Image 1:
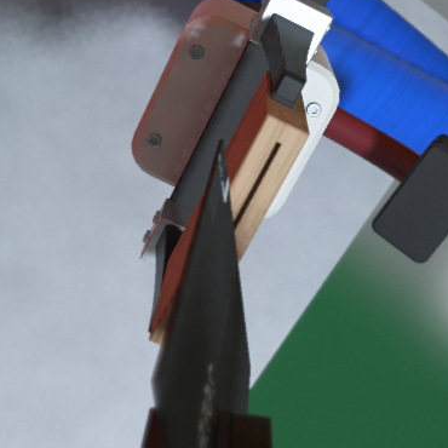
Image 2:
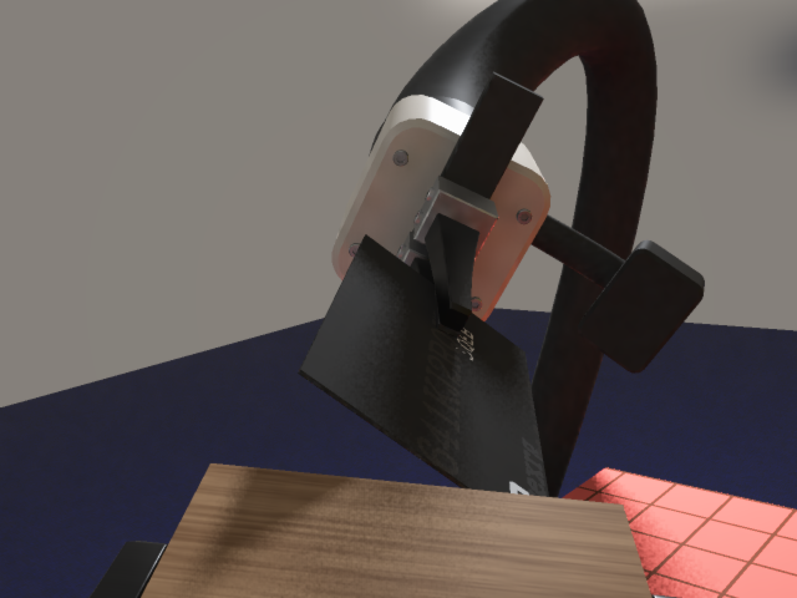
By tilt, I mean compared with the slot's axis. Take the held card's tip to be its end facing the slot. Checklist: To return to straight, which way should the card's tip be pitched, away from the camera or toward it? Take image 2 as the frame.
The tip should be pitched 2° away from the camera.
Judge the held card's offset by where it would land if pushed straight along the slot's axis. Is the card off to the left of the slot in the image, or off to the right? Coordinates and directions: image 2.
It's off to the right.
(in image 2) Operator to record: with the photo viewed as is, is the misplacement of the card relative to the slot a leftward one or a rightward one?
Rightward
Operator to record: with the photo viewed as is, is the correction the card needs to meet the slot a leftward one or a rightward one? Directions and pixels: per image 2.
Leftward
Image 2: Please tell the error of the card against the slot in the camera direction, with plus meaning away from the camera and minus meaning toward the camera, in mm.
-1.9 mm
